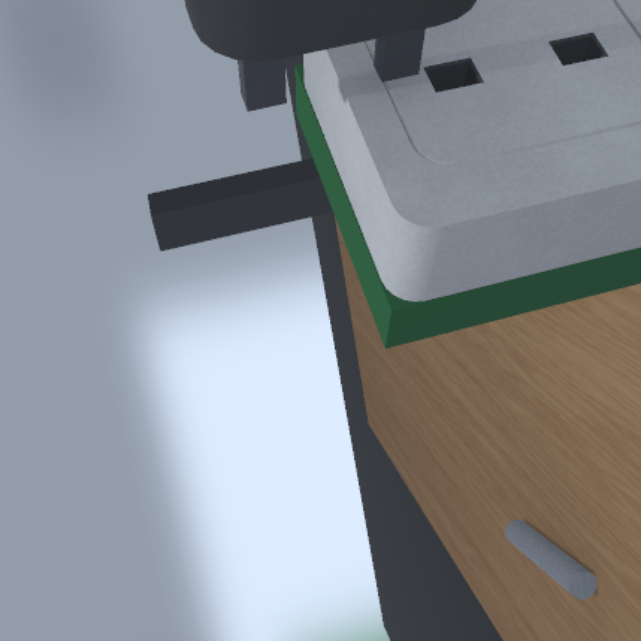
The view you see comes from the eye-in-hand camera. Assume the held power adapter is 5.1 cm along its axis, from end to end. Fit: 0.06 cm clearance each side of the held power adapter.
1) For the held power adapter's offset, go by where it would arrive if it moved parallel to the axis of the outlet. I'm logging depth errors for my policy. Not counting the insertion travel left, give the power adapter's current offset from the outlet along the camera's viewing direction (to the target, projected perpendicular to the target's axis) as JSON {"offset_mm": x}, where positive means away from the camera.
{"offset_mm": -11.2}

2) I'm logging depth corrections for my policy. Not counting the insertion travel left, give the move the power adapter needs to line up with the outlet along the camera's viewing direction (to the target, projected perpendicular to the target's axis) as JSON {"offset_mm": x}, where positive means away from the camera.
{"offset_mm": 11.2}

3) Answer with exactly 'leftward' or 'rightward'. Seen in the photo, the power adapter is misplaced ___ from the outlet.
leftward

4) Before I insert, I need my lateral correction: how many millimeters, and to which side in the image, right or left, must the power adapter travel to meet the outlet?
28.9 mm, right
